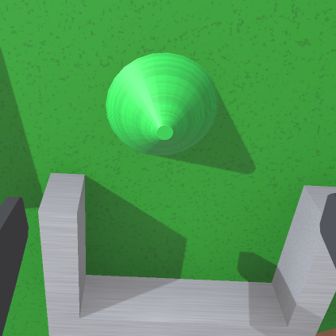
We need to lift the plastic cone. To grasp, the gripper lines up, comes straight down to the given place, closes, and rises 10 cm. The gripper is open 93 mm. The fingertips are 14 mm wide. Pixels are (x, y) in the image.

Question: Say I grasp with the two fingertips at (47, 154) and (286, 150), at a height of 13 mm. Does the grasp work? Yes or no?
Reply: No
